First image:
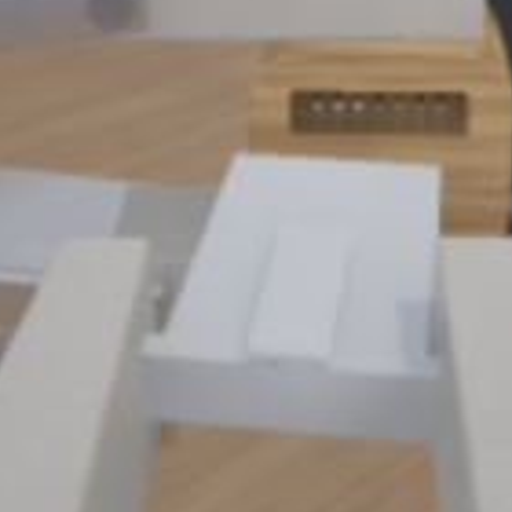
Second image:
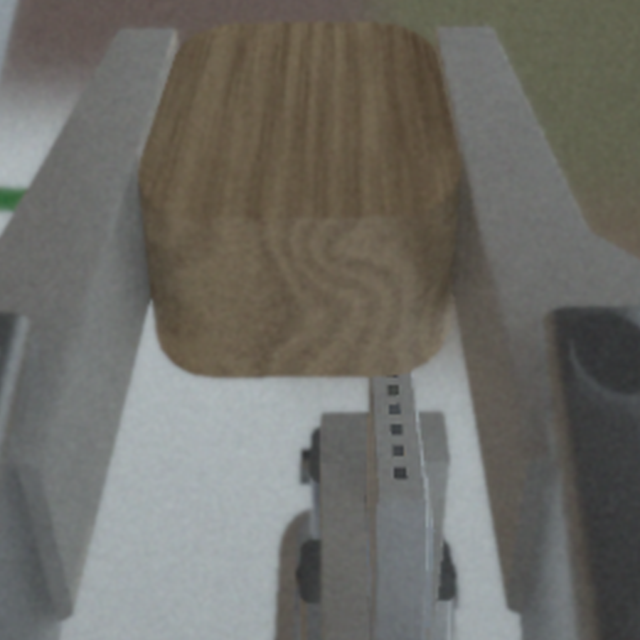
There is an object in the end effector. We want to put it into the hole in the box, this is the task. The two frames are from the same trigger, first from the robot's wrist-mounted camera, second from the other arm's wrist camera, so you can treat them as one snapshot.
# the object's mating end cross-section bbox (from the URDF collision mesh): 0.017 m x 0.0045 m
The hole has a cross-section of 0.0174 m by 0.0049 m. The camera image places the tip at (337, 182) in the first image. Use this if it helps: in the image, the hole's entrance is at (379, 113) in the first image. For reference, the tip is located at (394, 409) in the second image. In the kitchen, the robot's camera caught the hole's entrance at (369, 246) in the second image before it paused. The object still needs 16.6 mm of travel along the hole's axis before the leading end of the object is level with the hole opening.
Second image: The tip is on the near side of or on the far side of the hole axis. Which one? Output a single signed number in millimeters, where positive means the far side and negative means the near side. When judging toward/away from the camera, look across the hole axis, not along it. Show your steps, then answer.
The second image: tip at (394, 409), hole at (369, 246)
The first image: tip at (337, 182), hole at (379, 113)
Let g be the gap along the axis, d the offset away from the second image's camera, and s the offset to the right in the second image
s ≈ 2.8 mm
In the second image it looks 13.9 mm out along the axis: 0.69 g - 0.72 d + 0.02 s = 13.9
In the first image it looks -3.5 mm across the axis (right is positive): 1.0 d - 0.06 s = -3.5
Solving: g = 16.6 mm, d = -3.3 mm
So: -3.3
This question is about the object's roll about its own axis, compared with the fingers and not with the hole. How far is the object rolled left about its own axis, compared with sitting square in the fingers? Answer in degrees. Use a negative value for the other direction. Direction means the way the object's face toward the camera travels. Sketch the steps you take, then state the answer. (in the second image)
Across its tip, its midline runs from (371, 409) to (418, 408)
Square in the fingers, that would run from (371, 409) to (418, 408)
So it's rolled about 0°
So: 0
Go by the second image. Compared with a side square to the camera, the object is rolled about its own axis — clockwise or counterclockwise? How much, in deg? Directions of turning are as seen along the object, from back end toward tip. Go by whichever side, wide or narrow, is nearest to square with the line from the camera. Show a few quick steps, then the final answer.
Across its tip, its midline runs from (371, 409) to (418, 408)
Square to the camera, that would run from (371, 407) to (418, 410)
So it's rolled about 5° clockwise
So: Clockwise, 5°
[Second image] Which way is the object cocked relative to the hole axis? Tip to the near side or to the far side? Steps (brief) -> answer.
Tip at (394, 409)
20 mm back along its center line: (392, 562)
If it were straight, that would be at (389, 542)
The difference has a component of 20.5 px to the near side
At about 11.35 px/mm, that's 20.5 / 11.35 = 1.8 mm
Its back end leans asin(1.8 / 20) = 5° that way, so its tip points to the far side
So: Far side
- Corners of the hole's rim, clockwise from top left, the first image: (288, 89), (471, 92), (468, 137), (289, 134)
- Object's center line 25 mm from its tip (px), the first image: (289, 392)
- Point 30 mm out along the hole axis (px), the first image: (382, 311)
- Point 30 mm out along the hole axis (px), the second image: (365, 463)
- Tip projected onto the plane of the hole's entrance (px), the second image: (399, 279)
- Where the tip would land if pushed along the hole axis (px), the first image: (342, 90)
